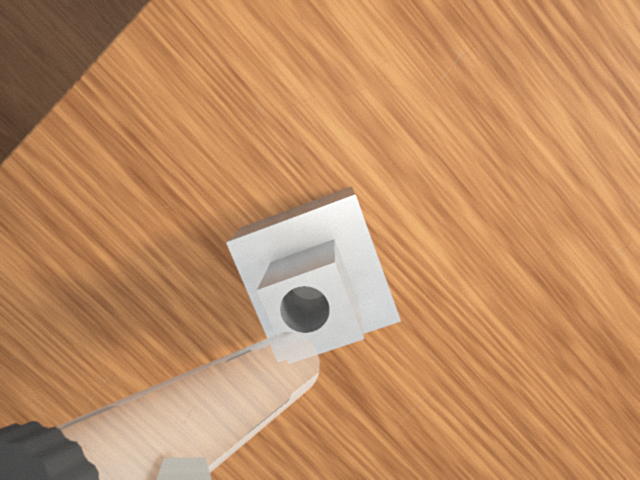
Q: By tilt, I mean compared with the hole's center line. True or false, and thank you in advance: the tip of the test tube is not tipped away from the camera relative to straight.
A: False
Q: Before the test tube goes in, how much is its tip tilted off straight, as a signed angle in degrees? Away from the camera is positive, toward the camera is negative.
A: +12°
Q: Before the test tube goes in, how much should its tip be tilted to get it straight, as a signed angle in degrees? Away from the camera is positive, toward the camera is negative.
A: -12°
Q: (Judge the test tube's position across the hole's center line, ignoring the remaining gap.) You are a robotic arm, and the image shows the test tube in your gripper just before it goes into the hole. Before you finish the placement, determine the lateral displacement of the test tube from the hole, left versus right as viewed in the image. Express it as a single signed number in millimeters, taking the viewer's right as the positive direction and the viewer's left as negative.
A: -1.9 mm
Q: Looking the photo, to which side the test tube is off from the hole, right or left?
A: Left
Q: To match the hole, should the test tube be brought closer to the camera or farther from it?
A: Farther
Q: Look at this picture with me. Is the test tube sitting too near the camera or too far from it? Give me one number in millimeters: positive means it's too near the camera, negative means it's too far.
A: +4.1 mm
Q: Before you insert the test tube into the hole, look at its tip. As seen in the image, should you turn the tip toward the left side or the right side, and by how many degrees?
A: The left side, 19 degrees
